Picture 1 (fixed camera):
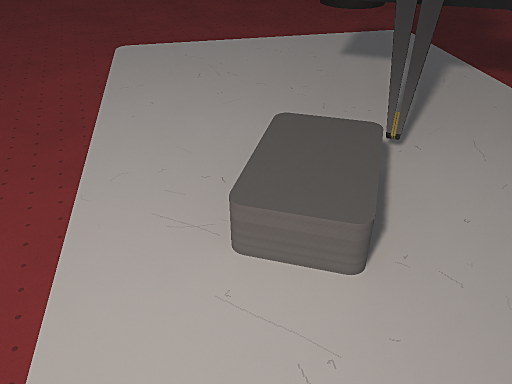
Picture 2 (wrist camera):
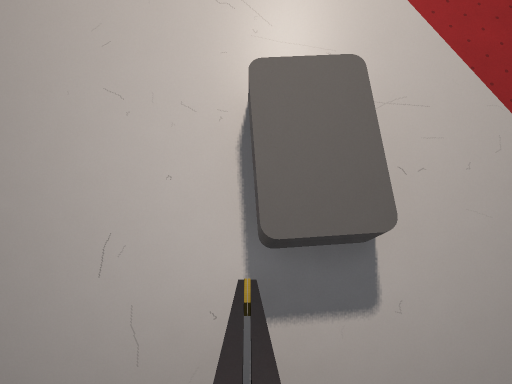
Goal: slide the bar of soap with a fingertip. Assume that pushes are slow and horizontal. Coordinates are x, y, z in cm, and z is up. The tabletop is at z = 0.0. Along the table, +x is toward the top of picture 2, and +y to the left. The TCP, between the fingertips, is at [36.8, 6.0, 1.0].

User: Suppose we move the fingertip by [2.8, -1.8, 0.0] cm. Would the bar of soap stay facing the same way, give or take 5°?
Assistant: Yes

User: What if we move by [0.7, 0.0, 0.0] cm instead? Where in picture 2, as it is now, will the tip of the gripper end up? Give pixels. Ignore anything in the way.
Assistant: [247, 269]
